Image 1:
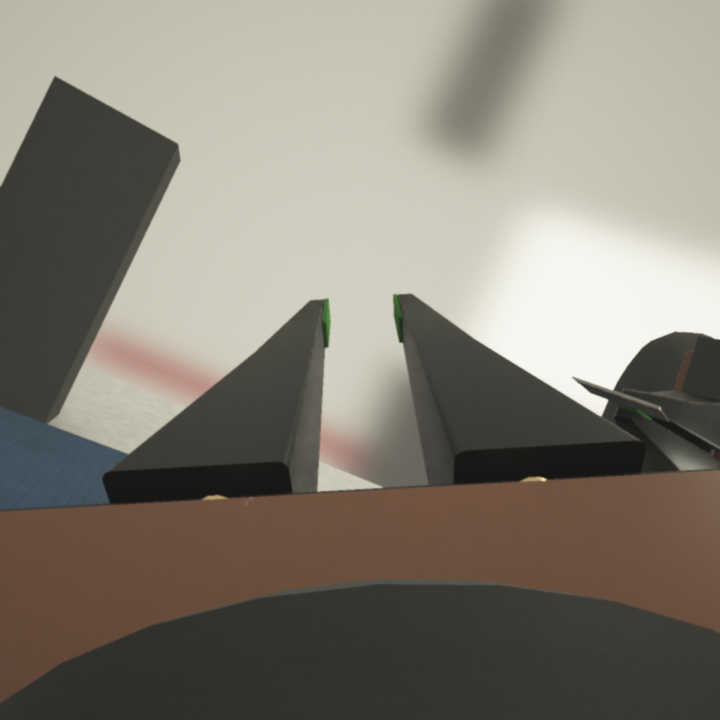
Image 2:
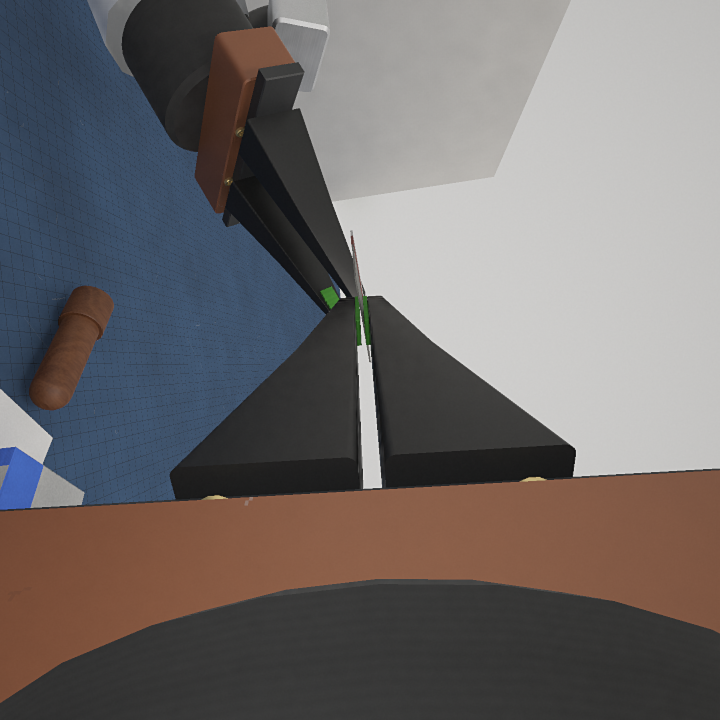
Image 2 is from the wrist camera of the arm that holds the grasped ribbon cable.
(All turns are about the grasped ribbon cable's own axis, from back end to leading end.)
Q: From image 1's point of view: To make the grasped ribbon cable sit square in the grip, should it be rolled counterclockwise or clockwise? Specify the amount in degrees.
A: counterclockwise, 5°
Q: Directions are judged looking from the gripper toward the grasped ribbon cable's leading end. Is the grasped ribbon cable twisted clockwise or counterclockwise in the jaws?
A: counterclockwise
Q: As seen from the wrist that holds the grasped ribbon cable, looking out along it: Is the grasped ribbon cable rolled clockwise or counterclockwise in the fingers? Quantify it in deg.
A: counterclockwise, 5°
